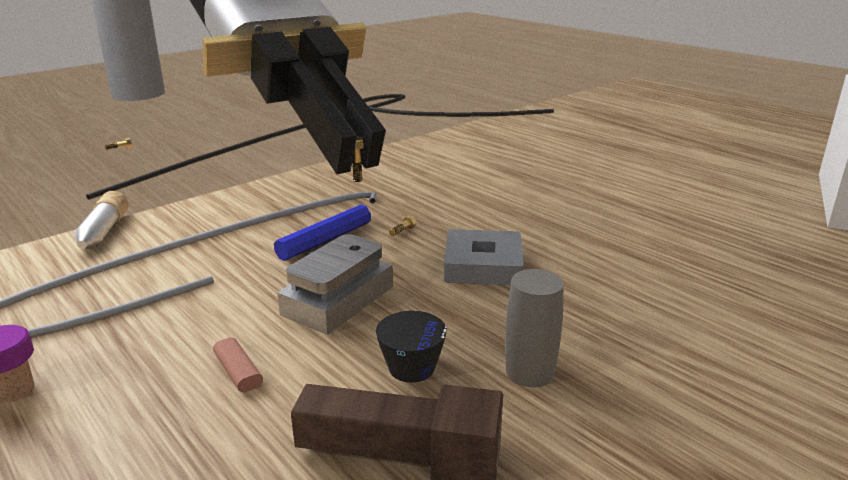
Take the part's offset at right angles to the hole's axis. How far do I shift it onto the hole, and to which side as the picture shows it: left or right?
3.5 mm to the left
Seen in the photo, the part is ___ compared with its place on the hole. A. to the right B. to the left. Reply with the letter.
A
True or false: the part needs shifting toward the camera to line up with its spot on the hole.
False
